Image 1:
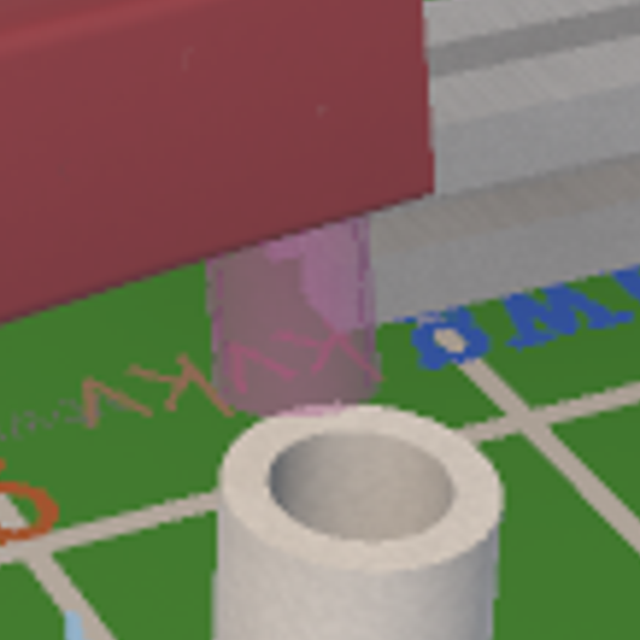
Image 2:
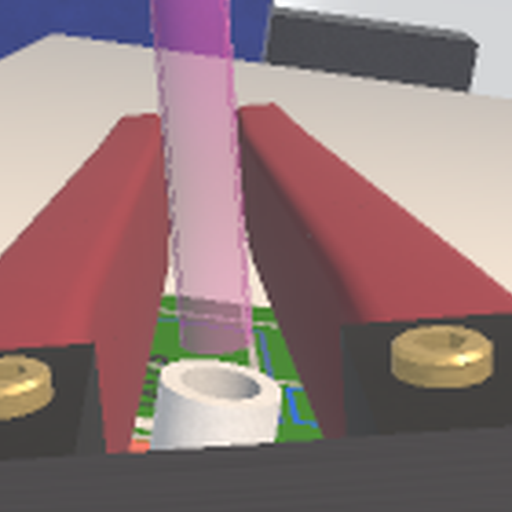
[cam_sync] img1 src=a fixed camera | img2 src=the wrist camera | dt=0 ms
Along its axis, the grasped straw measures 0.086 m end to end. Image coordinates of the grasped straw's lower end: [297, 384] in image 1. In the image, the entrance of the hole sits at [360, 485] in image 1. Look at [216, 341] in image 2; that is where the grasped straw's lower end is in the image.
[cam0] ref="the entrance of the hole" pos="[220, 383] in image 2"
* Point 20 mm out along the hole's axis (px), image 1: [376, 220]
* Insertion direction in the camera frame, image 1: [0.03, 0.90, 0.43]
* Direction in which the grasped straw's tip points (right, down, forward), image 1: [0.11, 0.96, 0.24]
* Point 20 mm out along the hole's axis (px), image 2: [241, 251]
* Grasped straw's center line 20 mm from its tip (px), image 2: [205, 203]
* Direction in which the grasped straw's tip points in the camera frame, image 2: [0.10, 0.97, 0.22]
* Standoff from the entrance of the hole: 7.7 mm
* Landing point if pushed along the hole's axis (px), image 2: [209, 391]
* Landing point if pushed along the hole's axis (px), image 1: [292, 483]

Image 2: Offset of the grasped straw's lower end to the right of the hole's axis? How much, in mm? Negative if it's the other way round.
-1.5

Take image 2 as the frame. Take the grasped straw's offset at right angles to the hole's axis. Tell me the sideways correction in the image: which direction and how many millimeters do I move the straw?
Right, 1.5 mm

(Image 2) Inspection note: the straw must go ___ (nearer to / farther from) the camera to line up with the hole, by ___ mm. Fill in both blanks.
Farther from, 4.1 mm

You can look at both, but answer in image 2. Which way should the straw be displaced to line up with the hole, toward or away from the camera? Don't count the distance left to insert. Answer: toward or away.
away

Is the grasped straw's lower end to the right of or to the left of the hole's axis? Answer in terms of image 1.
Left

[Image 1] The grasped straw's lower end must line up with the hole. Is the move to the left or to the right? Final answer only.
Right
